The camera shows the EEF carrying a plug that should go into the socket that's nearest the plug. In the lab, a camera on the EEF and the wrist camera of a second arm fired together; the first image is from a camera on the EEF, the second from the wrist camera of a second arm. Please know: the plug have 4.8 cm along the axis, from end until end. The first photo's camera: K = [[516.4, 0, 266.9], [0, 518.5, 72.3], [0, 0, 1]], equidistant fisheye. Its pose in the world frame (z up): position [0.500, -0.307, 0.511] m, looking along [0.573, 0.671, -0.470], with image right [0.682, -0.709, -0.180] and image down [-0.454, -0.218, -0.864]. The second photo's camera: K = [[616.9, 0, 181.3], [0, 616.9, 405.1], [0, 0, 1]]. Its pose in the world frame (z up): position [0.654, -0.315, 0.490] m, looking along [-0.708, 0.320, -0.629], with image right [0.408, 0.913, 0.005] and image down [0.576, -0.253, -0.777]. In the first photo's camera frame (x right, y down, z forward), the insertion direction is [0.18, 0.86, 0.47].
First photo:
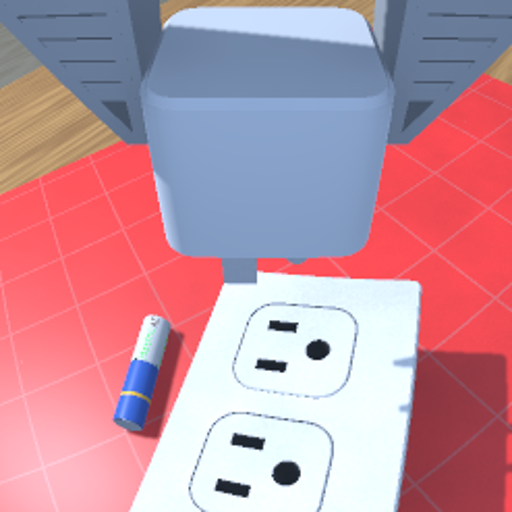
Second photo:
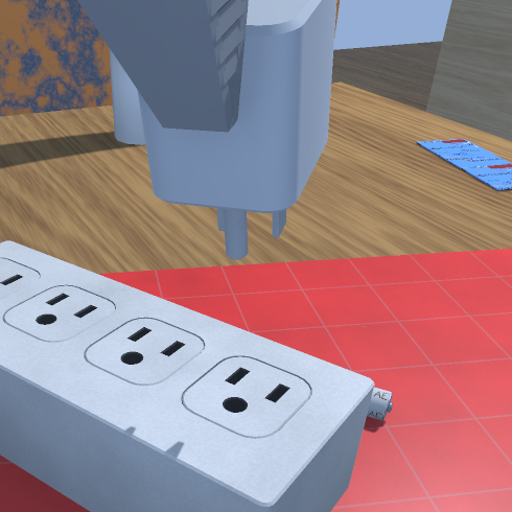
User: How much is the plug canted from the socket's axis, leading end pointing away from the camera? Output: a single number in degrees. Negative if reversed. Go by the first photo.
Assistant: +5

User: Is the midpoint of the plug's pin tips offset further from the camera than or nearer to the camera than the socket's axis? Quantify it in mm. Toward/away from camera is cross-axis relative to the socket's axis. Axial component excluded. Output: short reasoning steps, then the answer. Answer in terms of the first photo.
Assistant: The first photo: leading end at (267, 256), socket at (295, 347)
The second photo: leading end at (245, 240), socket at (247, 393)
Let g be the gap along the axis, d the offset away from the first photo's camera, and s the offset to the right in the first photo
s ≈ -0.6 mm
In the first photo it looks 19.3 mm out along the axis: 0.52 g + 0.85 d = 19.3
In the second photo it looks 34.2 mm out along the axis: 0.79 g - 0.03 d - 0.61 s = 34.2
Solving: g = 42.7 mm, d = -3.4 mm
Answer: 3.4 mm nearer

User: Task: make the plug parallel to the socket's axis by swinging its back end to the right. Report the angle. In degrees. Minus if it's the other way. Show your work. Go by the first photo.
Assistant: Leading end at (267, 256)
30 mm back along its center line: (267, 141)
If it were straight, that would be at (234, 138)
The difference has a component of 30.3 px to the right
At about 6.07 px/mm, that's 30.3 / 6.07 = 5.0 mm
Its back end leans asin(5.0 / 30) = 10° that way, so its leading end points to the left
Answer: -10

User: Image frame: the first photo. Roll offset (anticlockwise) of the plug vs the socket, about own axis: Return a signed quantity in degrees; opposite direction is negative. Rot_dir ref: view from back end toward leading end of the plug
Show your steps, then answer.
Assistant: Across its leading end, its midline runs from (226, 256) to (308, 256)
Matched to the socket, that would run from (228, 248) to (307, 264)
So it's rolled about 15° anticlockwise
Answer: +15
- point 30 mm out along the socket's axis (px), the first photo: (276, 280)
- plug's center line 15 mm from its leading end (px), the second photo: (243, 176)
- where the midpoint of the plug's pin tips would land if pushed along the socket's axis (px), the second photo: (234, 390)
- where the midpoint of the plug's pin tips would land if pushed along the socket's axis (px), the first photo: (297, 358)
